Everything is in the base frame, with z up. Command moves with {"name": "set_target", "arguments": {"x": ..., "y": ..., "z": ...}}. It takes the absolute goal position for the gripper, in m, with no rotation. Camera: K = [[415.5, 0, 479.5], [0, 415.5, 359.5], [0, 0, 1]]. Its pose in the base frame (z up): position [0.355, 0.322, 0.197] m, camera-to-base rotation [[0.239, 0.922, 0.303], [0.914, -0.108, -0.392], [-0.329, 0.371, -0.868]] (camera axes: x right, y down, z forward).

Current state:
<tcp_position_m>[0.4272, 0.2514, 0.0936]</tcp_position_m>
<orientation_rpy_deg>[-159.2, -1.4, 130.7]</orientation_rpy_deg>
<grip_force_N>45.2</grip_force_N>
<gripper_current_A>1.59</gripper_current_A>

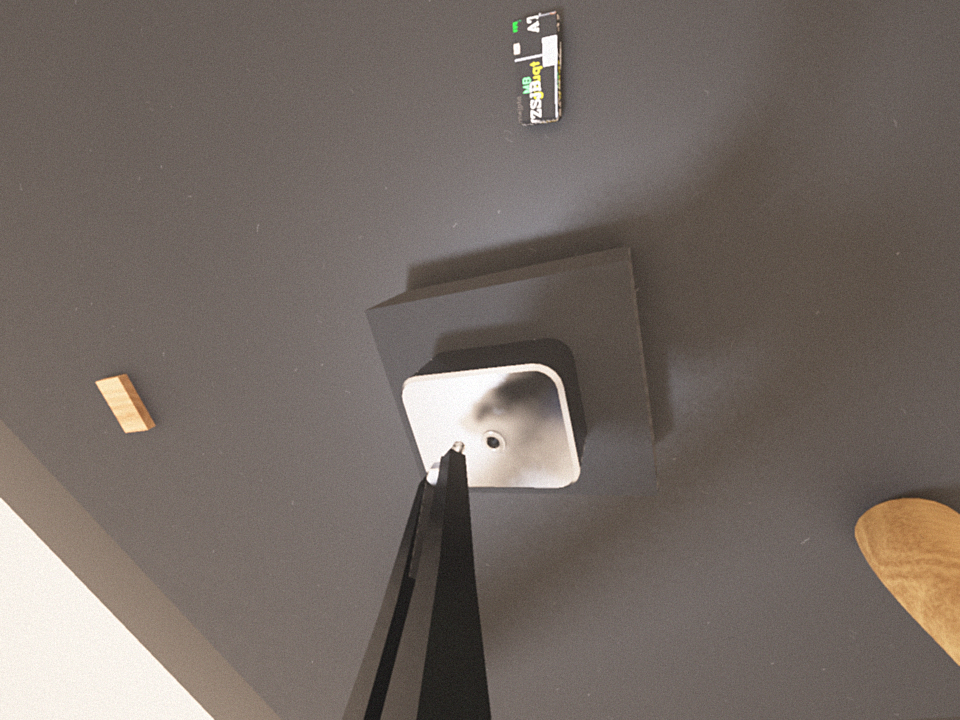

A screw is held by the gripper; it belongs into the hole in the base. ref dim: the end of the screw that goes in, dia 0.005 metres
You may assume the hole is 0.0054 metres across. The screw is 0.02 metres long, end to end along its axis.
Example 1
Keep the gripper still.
{"name": "set_target", "arguments": {"x": 0.4272, "y": 0.2514, "z": 0.0936}}
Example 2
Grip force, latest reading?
45.2 N
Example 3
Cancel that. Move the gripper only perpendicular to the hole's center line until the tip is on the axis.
{"name": "set_target", "arguments": {"x": 0.4319, "y": 0.2604, "z": 0.0936}}
